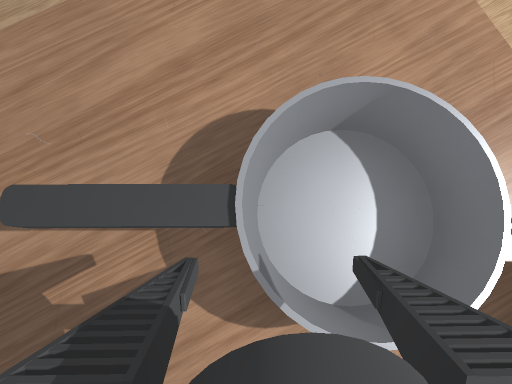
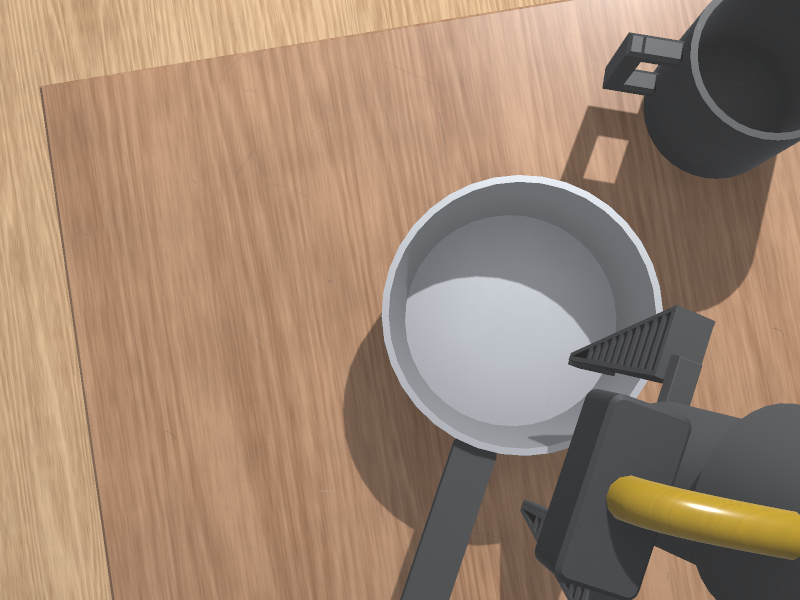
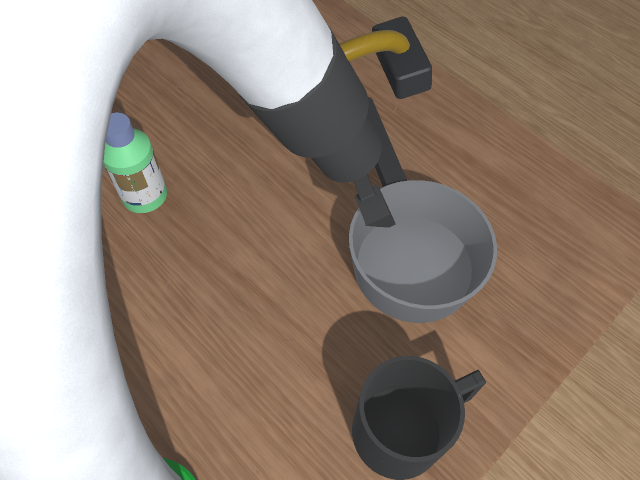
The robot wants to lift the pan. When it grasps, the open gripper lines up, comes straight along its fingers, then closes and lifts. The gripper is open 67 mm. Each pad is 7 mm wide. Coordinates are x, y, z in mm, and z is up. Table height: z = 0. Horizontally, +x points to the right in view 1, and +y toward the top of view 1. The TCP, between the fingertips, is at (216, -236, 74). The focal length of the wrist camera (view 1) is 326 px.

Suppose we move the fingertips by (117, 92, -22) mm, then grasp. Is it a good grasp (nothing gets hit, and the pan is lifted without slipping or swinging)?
No.

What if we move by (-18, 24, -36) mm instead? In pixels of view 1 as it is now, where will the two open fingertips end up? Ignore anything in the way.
(178, 217) and (299, 216)
